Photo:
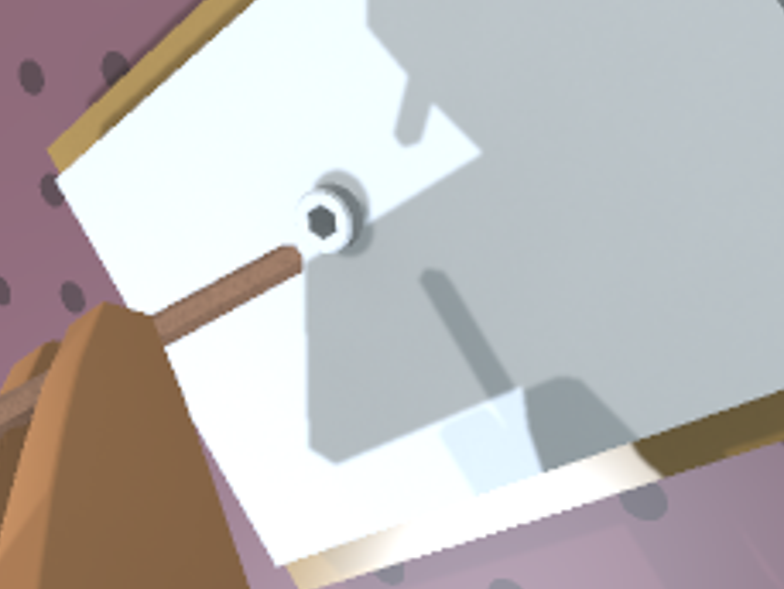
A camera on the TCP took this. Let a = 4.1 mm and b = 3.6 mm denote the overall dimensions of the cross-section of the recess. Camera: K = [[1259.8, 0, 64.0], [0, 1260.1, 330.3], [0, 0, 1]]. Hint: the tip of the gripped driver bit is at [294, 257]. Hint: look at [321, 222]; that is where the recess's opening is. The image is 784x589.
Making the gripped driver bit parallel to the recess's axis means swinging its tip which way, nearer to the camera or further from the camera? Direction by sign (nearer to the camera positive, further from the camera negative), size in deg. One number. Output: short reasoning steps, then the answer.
If it were straight, the gripped driver bit would be seen about 40° from end-on
It's seen about 58° from end-on
Its back end leans 58 - 40 = 18° further from the camera, so its tip points nearer to the camera
Answer: -18

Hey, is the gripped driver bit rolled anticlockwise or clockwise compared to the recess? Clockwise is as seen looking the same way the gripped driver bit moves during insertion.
clockwise

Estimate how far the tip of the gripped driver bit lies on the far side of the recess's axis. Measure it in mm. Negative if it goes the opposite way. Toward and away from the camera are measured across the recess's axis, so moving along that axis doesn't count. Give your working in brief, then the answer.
Tip at [294, 257], recess at [321, 222]
Gap along the axis ≈ 10.7 mm
Pushed straight in, it lands at [349, 229]
Its miss has a component of 21.8 px nearer to the camera
Scale that way ≈ 7.2 px/mm
Offset = 21.8 / 7.2 = 3.0 mm
Answer: -3.0

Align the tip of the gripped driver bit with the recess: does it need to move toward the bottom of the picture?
no

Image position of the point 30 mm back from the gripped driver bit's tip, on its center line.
[62, 382]

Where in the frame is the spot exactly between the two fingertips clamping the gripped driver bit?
[79, 334]

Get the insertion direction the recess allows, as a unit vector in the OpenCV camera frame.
[0.69, -0.33, 0.64]

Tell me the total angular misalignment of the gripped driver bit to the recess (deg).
18°
